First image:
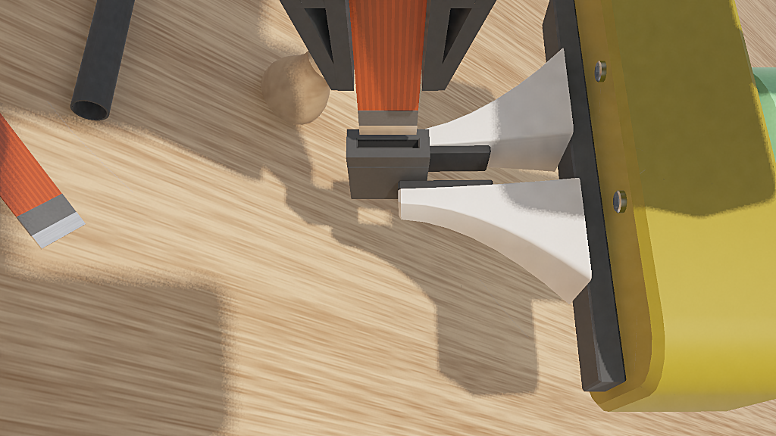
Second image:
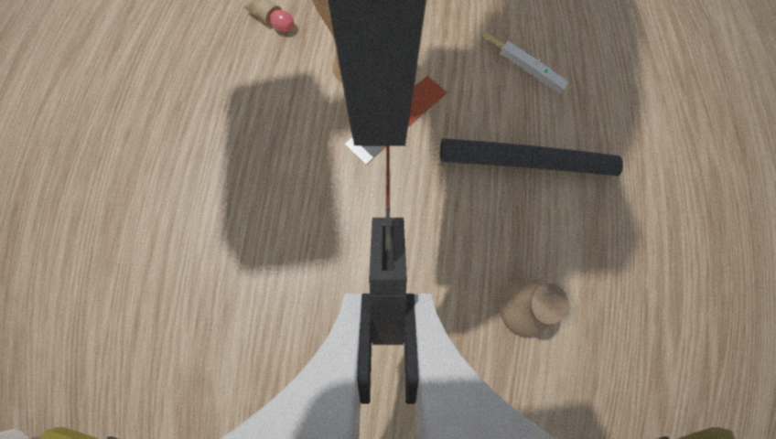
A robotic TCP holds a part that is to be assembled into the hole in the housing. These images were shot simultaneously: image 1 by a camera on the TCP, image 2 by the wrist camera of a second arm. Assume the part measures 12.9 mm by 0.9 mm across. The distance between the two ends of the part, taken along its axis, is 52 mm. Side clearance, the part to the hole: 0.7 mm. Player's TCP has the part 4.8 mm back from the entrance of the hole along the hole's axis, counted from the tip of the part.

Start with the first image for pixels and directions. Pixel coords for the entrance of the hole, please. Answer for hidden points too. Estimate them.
(387, 143)

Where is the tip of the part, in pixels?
(387, 132)

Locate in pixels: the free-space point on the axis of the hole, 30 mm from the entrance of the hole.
(387, 67)

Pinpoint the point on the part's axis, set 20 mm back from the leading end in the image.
(387, 82)

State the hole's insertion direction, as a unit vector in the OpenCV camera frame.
[0.00, 0.38, 0.92]

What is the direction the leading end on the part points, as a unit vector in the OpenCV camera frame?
[0.00, 0.38, 0.92]

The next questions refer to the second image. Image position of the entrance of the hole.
(387, 245)

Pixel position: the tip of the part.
(387, 228)

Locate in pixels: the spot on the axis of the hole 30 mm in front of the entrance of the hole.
(387, 114)

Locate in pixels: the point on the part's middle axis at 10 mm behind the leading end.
(387, 188)

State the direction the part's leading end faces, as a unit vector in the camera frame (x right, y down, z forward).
[0.00, 0.78, 0.63]

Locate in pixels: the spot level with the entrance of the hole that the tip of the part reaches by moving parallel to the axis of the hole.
(387, 245)

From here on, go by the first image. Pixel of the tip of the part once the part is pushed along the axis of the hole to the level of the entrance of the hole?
(387, 143)

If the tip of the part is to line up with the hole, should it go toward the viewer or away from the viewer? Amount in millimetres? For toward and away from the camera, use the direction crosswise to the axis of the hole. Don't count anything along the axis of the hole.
0 mm
